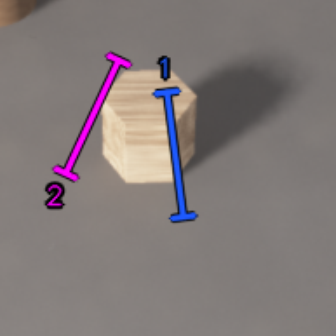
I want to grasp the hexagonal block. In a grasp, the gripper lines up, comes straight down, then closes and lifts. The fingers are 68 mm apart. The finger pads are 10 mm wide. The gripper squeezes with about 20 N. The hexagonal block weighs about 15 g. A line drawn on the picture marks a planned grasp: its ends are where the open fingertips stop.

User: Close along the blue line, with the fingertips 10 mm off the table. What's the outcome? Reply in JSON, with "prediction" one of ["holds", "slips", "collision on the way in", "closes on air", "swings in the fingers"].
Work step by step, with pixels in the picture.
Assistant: Open fingertips: (166, 92) and (183, 216)
Way in: clear.
The fingers overlap it by 20 mm from their tips.
Width at the pads: 30 mm
Once gripped, the pads press on it head-on.
Weight: about 15 g
Center of mass: (148, 126), 9 mm horizontally from the middle of where it's gripped
The pads can hold that.
Answer: {"prediction": "holds"}
